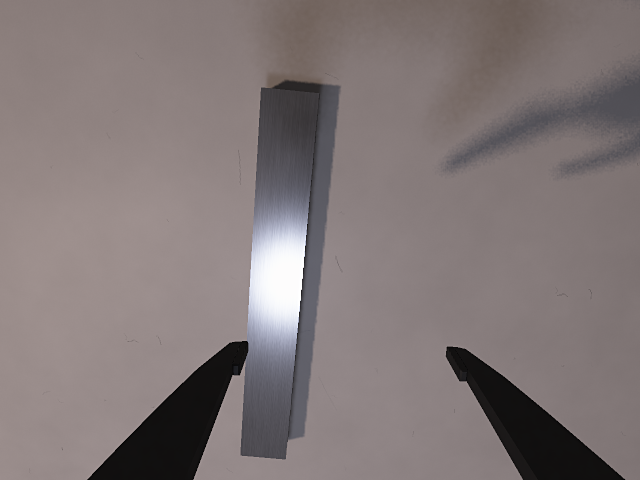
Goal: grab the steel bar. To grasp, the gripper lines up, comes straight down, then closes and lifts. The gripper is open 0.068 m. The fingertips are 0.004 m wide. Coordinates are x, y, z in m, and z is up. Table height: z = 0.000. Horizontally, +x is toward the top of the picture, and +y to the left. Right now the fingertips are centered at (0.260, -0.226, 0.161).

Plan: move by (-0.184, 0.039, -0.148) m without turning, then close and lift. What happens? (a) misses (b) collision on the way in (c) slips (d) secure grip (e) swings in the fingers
a
